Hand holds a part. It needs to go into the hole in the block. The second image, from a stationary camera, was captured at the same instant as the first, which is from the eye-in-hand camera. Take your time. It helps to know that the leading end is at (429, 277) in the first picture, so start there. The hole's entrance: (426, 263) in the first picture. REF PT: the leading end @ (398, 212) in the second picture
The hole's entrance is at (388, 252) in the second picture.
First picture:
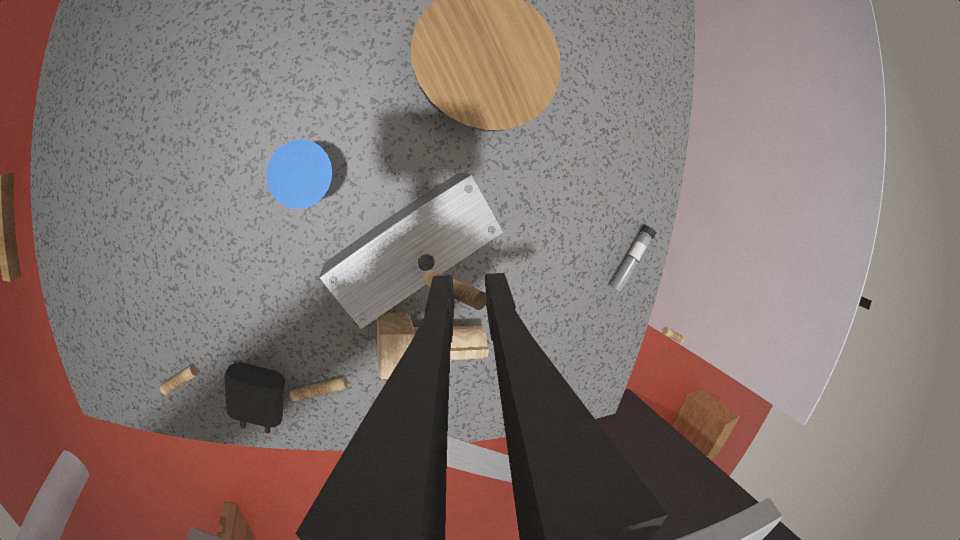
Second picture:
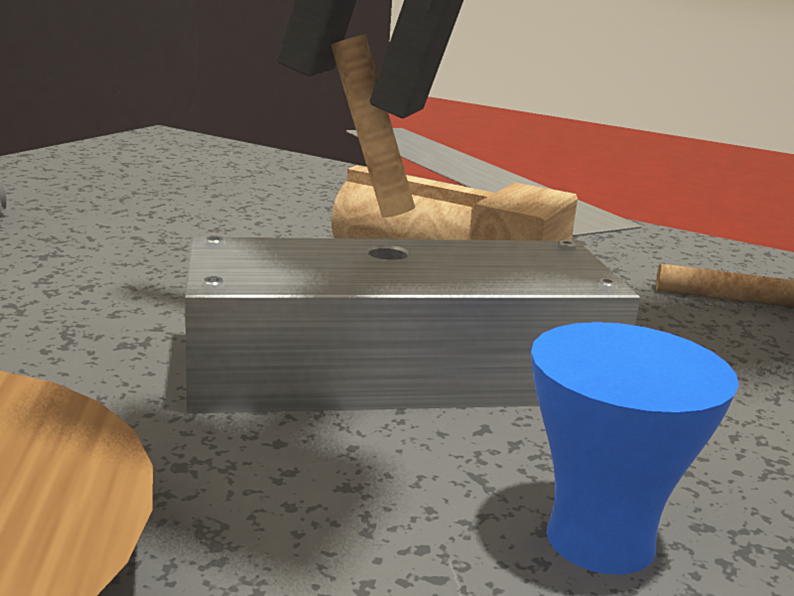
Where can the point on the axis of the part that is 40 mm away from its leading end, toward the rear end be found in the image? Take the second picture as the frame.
(349, 42)
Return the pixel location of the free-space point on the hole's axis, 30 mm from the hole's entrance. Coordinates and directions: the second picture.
(396, 124)
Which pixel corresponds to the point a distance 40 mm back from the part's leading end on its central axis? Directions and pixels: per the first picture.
(479, 300)
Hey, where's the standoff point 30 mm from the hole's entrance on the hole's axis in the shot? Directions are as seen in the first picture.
(438, 281)
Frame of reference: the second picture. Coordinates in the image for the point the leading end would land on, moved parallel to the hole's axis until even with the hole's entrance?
(396, 246)
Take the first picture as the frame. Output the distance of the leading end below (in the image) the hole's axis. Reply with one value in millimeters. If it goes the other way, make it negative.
+5.1
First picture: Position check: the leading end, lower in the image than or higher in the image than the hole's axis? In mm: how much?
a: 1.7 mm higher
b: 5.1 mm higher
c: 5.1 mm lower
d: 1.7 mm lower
c
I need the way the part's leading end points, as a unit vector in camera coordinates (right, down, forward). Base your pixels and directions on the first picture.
[-0.64, -0.23, 0.73]
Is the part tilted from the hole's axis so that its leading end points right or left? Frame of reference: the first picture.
Left
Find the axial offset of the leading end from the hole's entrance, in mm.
8.6 mm
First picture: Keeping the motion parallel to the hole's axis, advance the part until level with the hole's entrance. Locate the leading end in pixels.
(426, 272)
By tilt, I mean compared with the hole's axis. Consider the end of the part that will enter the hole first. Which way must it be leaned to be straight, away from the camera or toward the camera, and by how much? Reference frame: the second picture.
Away from the camera, 6°
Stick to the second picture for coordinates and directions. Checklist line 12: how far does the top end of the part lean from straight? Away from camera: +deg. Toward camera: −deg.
6°
